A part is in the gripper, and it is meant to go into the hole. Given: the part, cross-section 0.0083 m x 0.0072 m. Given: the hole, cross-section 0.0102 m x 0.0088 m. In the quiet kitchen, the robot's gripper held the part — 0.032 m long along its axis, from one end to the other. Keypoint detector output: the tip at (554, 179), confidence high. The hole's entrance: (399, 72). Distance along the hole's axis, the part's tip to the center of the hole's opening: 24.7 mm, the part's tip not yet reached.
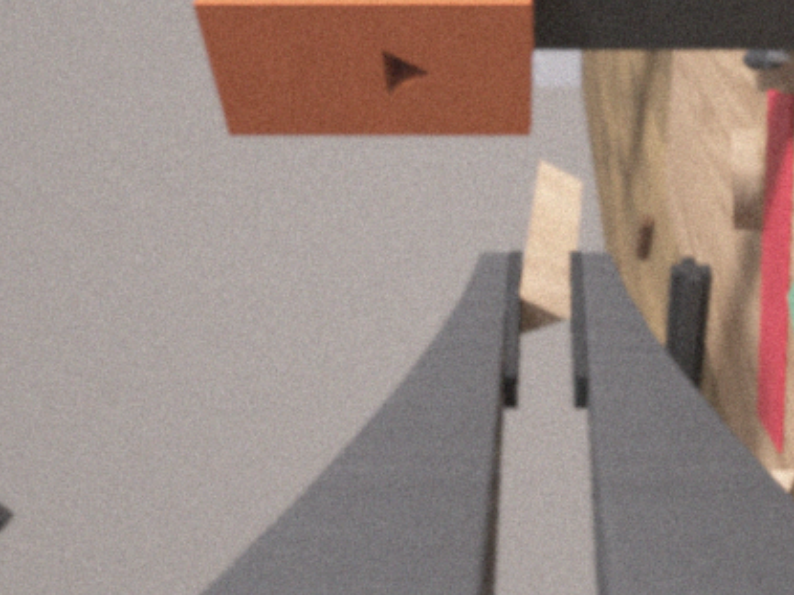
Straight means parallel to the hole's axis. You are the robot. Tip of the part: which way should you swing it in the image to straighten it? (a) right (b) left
b

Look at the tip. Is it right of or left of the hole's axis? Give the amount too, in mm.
Right, 31 mm

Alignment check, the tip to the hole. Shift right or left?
Left

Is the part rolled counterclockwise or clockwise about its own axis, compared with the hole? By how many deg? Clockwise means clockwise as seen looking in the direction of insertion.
0 deg

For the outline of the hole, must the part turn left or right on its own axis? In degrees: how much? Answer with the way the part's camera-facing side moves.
0 deg
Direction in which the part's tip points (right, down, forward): [0.09, -0.58, 0.81]
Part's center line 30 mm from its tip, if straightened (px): (556, 307)
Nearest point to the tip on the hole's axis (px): (378, 146)
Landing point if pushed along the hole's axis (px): (553, 103)

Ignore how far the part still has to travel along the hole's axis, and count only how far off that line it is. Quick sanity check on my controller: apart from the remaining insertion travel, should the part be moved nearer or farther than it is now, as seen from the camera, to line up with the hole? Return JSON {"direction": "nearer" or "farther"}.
{"direction": "nearer"}

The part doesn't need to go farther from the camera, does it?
No, it doesn't.
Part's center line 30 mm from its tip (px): (538, 307)
